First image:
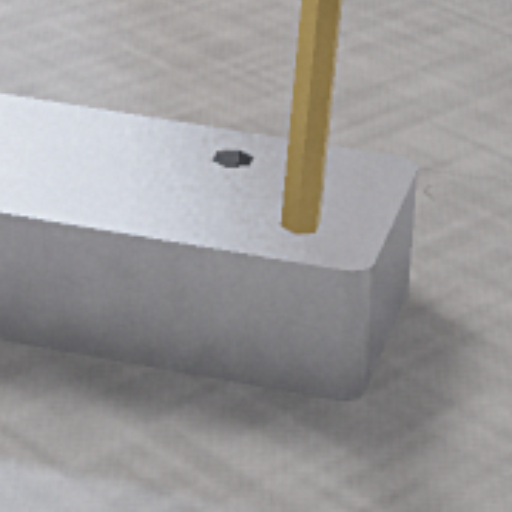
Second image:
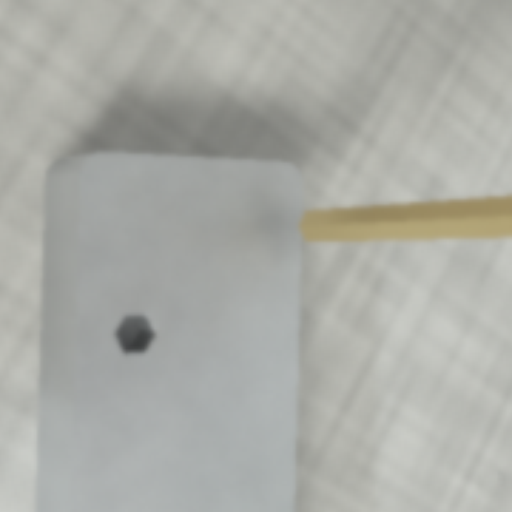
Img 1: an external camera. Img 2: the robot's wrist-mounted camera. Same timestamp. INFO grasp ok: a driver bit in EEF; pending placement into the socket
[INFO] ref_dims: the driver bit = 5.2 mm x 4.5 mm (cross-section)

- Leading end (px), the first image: (300, 226)
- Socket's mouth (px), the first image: (233, 158)
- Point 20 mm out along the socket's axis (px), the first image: (240, 22)
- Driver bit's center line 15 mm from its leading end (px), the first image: (310, 120)
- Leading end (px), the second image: (312, 226)
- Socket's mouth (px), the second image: (135, 334)
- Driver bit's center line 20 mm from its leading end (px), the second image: (397, 222)
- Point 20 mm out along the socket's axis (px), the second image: (192, 353)
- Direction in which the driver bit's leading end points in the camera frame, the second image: [-0.48, 0.04, 0.88]
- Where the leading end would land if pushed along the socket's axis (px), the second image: (297, 225)
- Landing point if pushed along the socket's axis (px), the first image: (298, 259)
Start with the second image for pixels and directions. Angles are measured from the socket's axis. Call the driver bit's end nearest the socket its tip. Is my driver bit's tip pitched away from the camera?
No.
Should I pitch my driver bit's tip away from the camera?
Yes.
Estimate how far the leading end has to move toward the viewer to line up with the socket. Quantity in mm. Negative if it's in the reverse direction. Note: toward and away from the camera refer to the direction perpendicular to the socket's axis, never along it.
22
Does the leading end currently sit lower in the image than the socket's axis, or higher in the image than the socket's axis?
Higher
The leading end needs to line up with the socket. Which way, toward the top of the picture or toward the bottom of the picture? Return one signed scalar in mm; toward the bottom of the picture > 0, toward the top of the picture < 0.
18
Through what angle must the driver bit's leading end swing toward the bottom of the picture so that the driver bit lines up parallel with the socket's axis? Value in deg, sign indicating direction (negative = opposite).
-3
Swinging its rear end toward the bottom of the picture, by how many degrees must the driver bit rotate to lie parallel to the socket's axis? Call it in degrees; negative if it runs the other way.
3
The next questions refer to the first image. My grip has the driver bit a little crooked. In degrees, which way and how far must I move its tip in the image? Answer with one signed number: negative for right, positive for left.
-2°
